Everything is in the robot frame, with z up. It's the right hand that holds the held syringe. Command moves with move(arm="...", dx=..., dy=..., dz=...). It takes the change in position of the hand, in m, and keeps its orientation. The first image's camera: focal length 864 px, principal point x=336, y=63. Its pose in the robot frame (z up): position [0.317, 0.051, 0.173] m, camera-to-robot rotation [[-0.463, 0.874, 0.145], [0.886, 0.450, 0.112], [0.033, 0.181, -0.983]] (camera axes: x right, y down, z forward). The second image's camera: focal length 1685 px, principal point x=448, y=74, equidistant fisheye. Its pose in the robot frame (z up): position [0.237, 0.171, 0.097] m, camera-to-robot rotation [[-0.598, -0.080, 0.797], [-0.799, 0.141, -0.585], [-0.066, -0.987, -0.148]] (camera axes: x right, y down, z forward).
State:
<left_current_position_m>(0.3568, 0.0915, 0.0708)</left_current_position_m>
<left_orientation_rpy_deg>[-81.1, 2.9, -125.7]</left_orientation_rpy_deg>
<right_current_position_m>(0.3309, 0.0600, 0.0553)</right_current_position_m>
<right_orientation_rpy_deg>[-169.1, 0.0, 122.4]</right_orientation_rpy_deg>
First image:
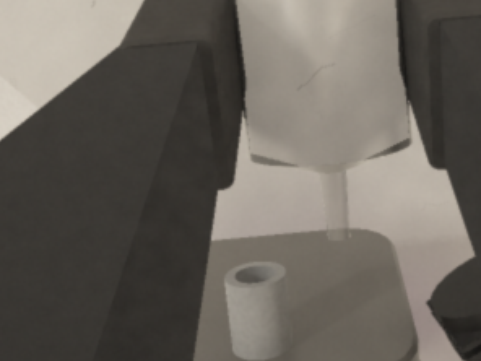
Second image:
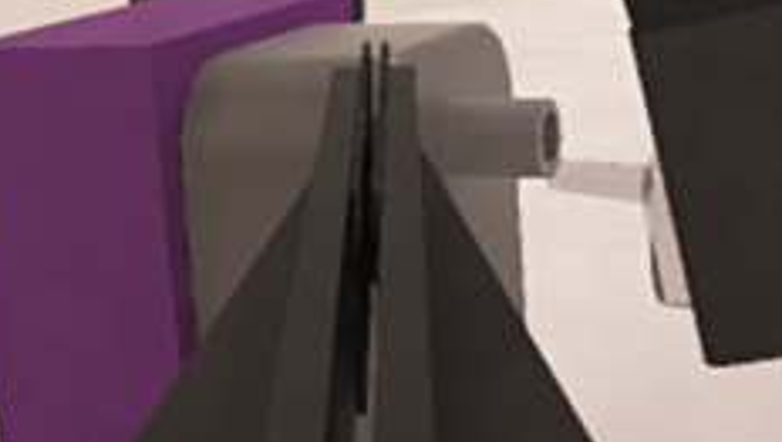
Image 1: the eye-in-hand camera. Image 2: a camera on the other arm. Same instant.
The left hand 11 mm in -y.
move(arm="left", dx=0.0000, dy=-0.0110, dz=0.0000)
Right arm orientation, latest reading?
[-169.1, 0.0, 122.4]
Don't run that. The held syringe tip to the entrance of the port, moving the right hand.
move(arm="right", dx=0.0091, dy=-0.0077, dz=0.0010)
